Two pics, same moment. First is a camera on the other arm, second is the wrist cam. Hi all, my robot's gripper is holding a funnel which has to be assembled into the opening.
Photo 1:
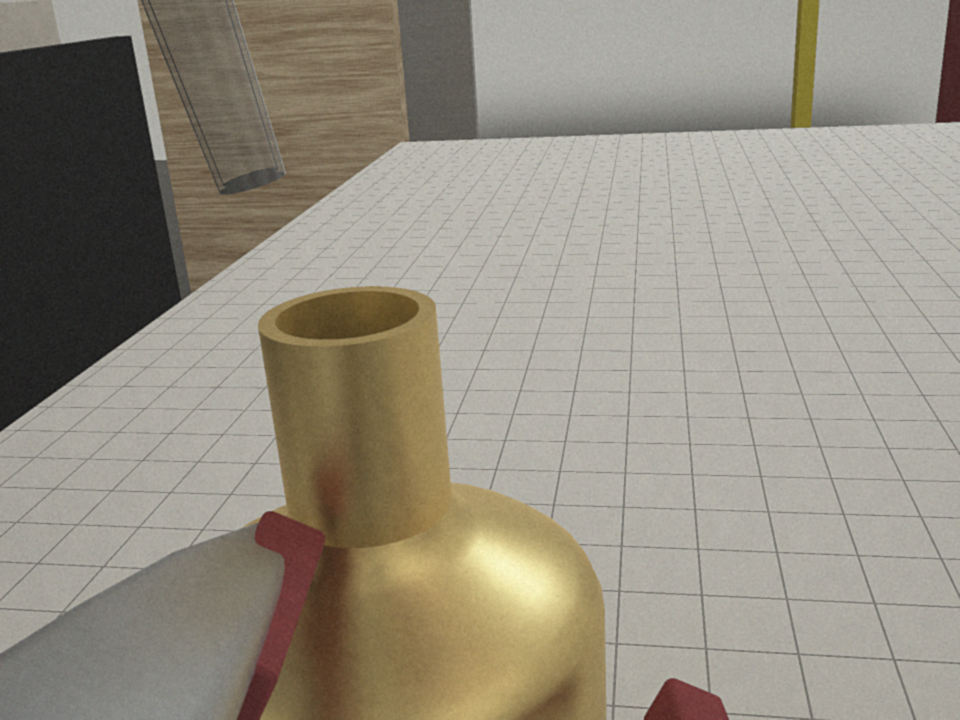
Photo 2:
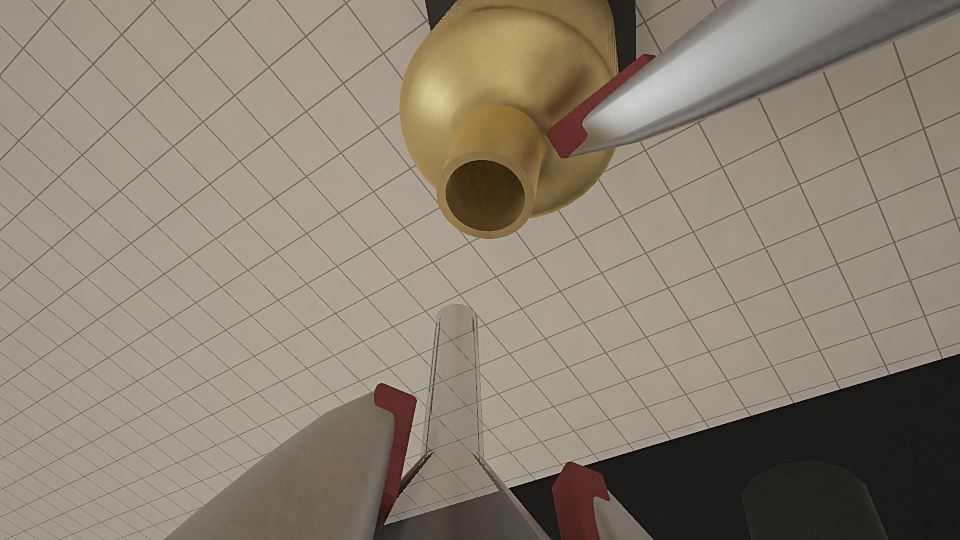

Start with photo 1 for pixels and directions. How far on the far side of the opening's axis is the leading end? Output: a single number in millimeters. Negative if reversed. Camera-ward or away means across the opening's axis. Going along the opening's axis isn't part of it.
22.2
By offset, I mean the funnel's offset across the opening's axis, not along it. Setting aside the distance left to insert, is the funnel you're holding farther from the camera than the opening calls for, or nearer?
Farther
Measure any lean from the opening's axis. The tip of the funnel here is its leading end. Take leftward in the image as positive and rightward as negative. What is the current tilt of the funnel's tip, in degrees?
-10.8°
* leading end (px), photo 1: (252, 182)
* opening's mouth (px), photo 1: (347, 313)
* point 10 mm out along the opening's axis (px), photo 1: (337, 231)
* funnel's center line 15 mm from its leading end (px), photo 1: (212, 69)
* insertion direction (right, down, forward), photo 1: [0.06, 0.92, 0.38]
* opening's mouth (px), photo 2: (484, 196)
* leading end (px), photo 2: (456, 318)
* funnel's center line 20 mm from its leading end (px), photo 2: (454, 393)
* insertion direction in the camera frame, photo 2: [0.15, -0.57, 0.81]
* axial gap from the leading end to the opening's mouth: 12.3 mm
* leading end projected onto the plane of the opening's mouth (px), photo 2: (466, 285)
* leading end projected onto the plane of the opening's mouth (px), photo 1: (266, 271)
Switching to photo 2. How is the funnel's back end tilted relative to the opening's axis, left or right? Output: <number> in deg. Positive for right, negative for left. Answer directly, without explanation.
10.2
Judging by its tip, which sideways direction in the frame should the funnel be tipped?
Right
